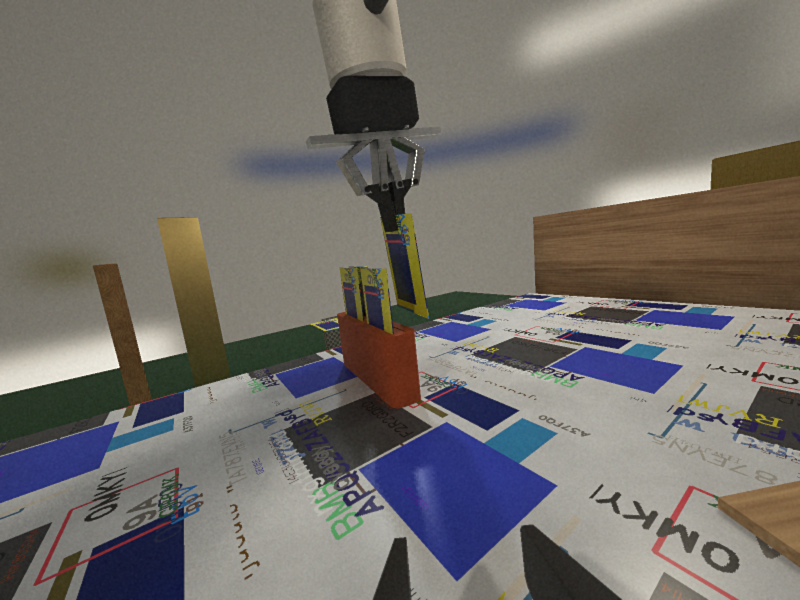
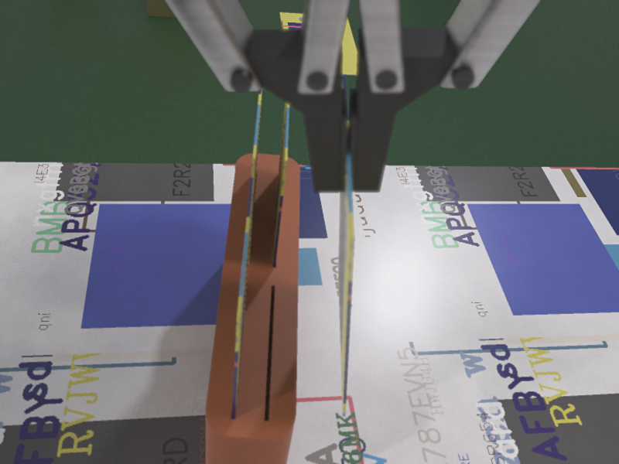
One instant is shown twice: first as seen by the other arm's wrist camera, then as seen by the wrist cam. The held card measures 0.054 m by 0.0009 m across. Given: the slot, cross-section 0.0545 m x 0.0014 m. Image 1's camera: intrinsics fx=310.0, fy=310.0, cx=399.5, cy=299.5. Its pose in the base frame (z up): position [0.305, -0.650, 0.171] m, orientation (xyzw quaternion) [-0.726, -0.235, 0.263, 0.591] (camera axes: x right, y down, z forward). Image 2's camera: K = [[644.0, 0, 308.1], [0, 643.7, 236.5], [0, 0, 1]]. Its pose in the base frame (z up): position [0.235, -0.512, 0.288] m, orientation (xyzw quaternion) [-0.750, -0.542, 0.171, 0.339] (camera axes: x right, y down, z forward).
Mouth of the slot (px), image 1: (389, 325)
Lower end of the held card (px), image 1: (412, 312)
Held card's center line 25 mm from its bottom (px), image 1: (407, 285)
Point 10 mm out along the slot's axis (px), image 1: (388, 314)
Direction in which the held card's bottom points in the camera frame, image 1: [0.18, 0.94, 0.29]
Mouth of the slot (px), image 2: (270, 347)
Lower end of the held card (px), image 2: (341, 339)
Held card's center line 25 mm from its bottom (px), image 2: (342, 297)
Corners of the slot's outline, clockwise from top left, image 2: (271, 287), (275, 287), (268, 418), (264, 418)
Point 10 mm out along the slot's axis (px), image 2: (272, 329)
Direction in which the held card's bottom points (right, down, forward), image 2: [0.02, 0.64, 0.77]
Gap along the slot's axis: 7.9 mm
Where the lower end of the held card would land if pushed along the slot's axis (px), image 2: (338, 353)
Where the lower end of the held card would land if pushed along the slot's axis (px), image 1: (412, 320)
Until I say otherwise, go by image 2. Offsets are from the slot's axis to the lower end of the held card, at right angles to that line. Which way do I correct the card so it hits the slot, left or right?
left
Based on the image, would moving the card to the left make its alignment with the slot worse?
No
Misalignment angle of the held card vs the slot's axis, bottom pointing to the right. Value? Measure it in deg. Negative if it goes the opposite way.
7
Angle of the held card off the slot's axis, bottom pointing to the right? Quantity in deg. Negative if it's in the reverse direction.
7
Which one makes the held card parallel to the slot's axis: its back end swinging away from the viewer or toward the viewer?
Away
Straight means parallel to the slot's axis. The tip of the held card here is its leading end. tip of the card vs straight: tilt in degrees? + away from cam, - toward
+6°
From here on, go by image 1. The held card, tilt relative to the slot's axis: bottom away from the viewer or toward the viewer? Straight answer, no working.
Away
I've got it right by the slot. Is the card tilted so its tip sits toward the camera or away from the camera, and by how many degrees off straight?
Tip away from the camera, 8°
